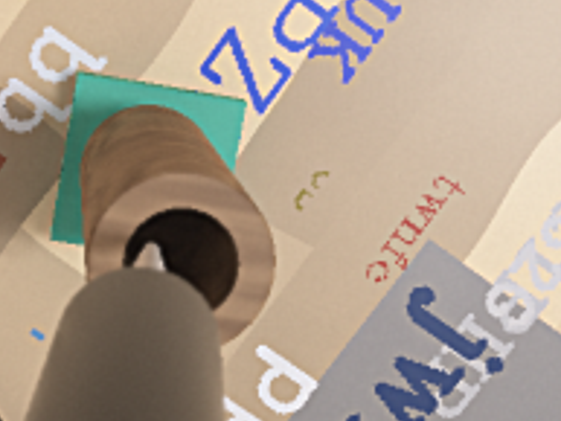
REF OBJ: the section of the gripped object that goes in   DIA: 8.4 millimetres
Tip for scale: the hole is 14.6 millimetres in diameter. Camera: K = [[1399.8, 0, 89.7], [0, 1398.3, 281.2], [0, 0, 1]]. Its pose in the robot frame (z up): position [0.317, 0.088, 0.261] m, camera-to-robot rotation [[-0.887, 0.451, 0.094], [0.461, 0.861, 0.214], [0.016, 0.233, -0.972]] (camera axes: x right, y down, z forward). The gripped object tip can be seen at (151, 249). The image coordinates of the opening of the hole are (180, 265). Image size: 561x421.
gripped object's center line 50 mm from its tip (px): (134, 375)
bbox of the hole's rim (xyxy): [122, 207, 239, 321]
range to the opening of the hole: 17.4 cm
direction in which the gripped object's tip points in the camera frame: [0.07, -0.24, 0.97]
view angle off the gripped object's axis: 12°
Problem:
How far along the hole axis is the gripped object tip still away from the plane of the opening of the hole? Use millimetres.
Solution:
Hard to tell from nearly end-on: roughly 1 to 20 mm. A side view would settle it.
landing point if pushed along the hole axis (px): (149, 241)
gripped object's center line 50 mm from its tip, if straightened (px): (185, 373)
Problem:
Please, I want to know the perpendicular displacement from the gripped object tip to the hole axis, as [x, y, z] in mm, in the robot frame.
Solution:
[-2.1, 4.5, 0.0]
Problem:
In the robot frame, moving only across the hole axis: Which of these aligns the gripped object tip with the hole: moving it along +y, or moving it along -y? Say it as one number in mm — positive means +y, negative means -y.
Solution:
4
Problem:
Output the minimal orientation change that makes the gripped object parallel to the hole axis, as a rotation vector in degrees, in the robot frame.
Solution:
[-2, -5, 0]
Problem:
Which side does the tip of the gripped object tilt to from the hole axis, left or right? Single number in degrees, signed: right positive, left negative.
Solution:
5
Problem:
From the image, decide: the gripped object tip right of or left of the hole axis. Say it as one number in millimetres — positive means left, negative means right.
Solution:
4
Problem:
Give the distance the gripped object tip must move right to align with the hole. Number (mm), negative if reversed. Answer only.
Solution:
4
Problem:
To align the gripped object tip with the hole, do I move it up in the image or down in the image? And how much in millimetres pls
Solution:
down, 3 mm
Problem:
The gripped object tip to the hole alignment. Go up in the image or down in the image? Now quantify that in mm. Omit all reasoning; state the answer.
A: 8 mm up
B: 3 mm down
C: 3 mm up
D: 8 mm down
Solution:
B
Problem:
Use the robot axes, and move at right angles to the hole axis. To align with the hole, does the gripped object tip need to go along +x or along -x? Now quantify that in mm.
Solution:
-x, 2 mm
